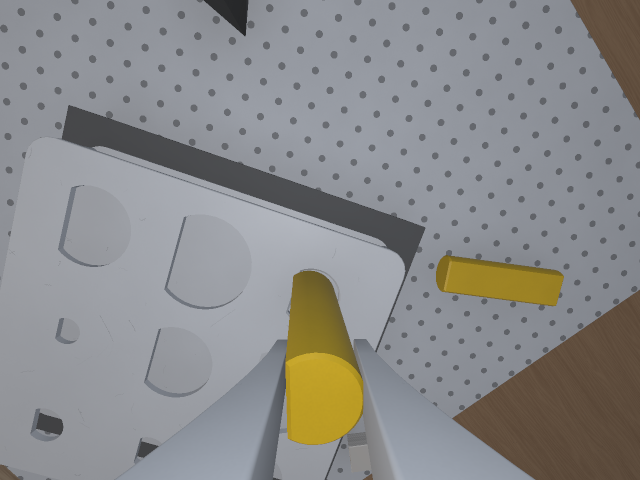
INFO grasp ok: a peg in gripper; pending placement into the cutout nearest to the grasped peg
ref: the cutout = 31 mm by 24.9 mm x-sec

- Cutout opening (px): (310, 297)
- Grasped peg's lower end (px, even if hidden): (308, 295)
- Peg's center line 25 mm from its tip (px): (309, 313)
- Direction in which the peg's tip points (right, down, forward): [-0.06, -0.16, 0.98]
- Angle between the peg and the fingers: 3°
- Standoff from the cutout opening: 2.5 mm
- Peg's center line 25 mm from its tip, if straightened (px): (307, 313)
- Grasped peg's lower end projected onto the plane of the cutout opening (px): (308, 293)
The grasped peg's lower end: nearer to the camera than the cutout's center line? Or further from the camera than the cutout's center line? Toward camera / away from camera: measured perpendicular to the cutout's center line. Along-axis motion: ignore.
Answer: Nearer
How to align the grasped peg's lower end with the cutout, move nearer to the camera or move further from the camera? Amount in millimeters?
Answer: 2.1 mm further
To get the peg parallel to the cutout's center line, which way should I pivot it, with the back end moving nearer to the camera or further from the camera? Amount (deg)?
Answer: 0°
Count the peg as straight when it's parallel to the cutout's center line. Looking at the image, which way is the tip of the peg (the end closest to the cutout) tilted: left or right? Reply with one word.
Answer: left
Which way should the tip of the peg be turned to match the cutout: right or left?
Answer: Right
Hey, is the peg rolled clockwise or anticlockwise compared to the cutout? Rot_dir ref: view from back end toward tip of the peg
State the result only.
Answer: Anticlockwise
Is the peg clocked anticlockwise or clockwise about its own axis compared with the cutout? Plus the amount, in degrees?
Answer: 19° anticlockwise
